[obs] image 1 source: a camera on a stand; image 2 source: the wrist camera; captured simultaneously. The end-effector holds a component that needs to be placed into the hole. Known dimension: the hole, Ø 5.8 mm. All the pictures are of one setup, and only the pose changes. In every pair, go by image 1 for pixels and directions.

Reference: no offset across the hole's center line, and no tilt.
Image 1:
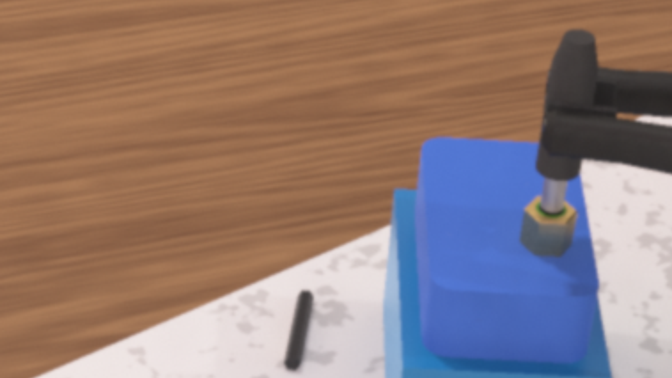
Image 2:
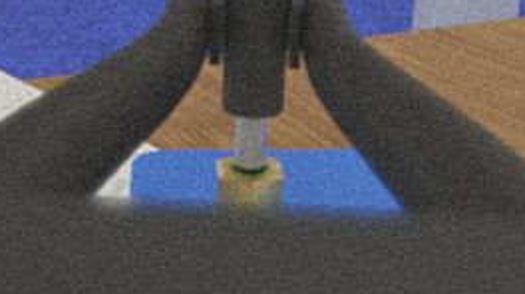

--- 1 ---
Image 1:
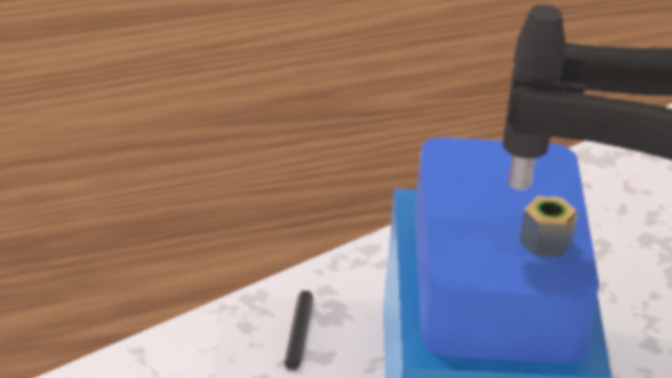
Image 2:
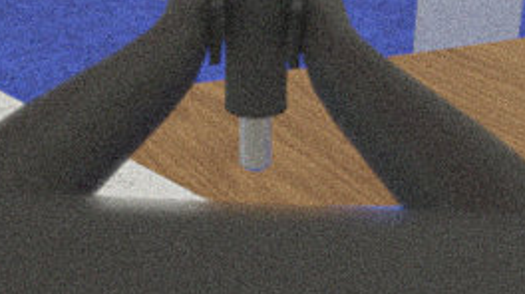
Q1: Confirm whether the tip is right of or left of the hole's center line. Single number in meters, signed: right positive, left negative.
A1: -0.0082
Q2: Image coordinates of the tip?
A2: (519, 185)

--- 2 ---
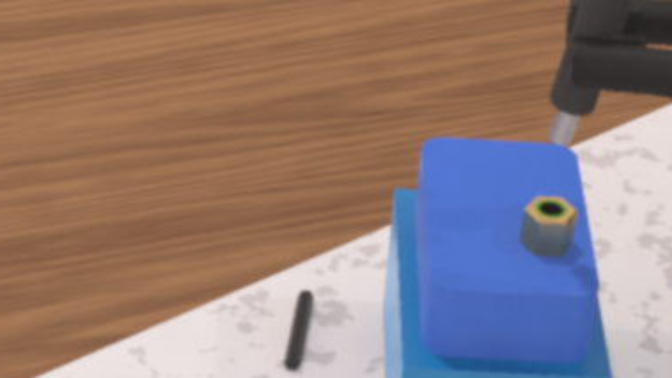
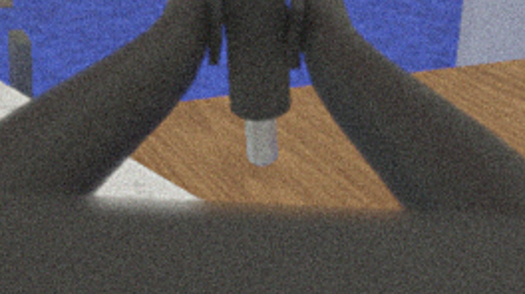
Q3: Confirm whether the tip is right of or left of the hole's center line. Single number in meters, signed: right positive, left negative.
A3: -0.0009
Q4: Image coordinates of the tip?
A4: (558, 140)
